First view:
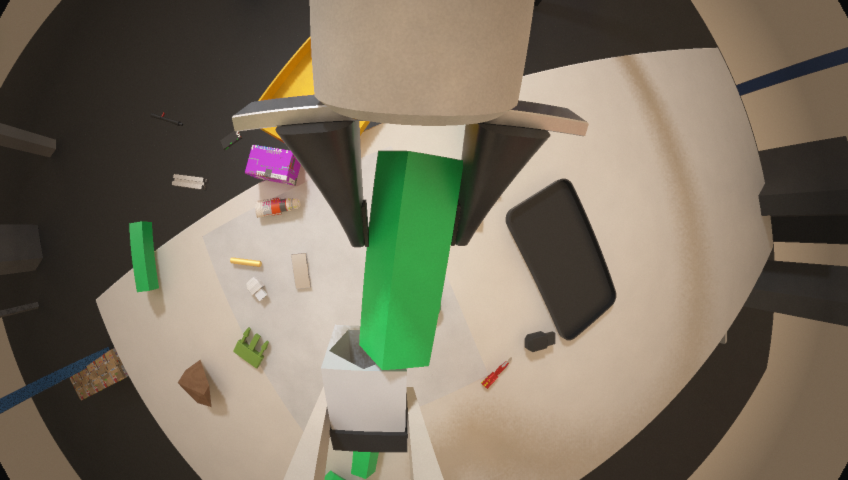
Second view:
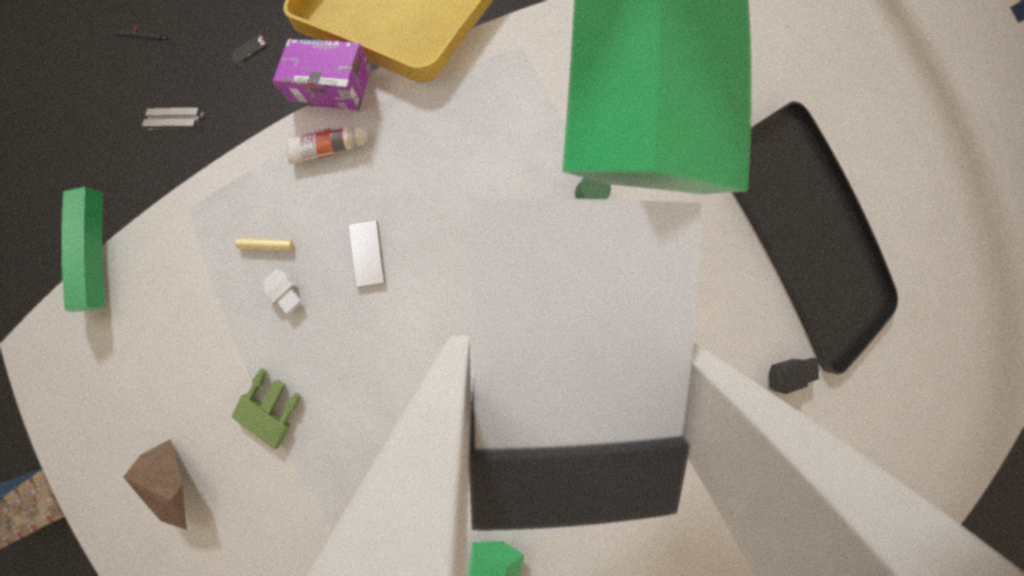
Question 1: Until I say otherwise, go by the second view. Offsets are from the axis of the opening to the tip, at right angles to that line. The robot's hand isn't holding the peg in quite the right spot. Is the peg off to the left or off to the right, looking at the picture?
It's off to the right.

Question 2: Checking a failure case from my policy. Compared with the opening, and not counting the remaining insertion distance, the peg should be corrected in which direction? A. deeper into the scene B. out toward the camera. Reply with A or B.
A

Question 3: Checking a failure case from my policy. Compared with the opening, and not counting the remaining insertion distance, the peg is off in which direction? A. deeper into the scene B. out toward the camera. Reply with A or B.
B

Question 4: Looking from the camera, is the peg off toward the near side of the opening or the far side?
Near side

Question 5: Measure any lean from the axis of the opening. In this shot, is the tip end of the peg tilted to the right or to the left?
It's tilted to the left.

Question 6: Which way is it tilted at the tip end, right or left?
left

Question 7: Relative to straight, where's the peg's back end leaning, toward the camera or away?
It's leaning away from the camera.

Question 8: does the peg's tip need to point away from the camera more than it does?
yes

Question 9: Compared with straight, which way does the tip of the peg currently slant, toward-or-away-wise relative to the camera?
Toward the camera
